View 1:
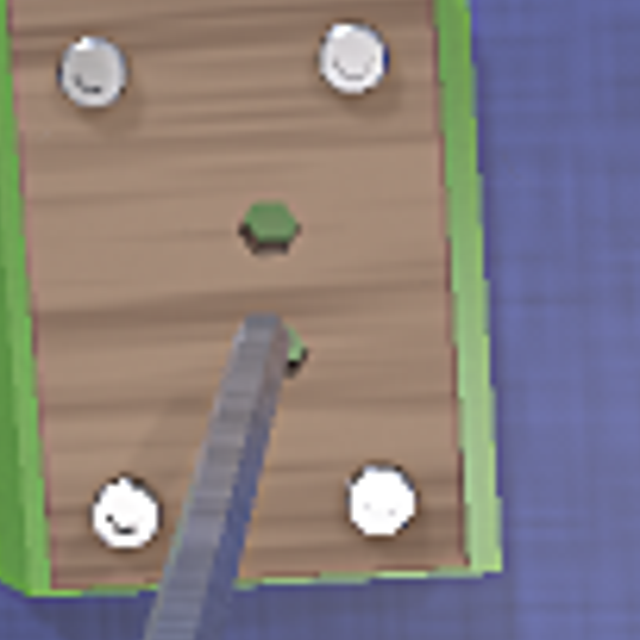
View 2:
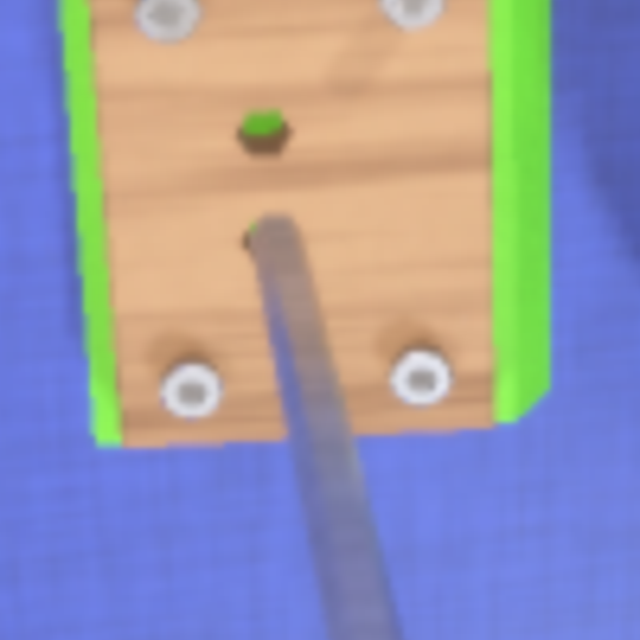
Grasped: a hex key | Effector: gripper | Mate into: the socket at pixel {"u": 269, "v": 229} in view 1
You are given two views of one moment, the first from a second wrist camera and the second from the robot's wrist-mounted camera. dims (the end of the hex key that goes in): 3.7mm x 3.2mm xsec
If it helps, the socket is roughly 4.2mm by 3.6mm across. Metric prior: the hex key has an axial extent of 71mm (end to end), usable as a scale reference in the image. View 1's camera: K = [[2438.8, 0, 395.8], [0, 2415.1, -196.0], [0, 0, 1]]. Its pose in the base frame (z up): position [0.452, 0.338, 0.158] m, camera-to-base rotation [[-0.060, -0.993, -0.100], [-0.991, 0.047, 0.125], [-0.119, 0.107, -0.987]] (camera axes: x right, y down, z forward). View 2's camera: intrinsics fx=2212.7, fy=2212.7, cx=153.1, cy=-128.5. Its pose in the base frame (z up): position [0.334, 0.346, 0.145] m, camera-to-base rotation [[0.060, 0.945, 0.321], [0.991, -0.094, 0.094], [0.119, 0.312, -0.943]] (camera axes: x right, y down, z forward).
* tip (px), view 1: [263, 336]
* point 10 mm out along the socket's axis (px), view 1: [259, 274]
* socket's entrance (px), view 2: [269, 241]
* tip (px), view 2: [275, 234]
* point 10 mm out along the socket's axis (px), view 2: [277, 312]
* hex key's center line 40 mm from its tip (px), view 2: [352, 579]
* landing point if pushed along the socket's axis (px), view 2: [269, 182]
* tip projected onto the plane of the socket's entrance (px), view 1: [270, 298]

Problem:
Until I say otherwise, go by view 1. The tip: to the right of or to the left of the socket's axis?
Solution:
right

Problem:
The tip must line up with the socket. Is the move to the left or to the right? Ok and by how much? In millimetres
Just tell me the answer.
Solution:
left, 1.0 mm

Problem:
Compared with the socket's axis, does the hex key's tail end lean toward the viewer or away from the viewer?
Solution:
away

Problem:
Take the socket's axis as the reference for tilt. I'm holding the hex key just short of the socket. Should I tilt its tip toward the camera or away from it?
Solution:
Away from the camera.

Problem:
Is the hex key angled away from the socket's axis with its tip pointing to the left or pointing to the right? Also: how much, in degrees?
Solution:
right, 1 deg

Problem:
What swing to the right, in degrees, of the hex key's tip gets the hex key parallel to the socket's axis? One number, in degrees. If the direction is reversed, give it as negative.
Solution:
-1

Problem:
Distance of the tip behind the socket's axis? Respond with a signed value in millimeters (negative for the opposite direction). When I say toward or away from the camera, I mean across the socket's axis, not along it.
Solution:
4.5

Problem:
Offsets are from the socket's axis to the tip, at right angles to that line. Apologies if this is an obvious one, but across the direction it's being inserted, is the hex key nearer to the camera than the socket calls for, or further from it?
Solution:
further

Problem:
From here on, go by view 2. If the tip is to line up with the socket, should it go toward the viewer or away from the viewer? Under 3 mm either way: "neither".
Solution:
away

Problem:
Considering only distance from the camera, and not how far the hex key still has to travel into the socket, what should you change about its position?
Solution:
Move it farther from the camera
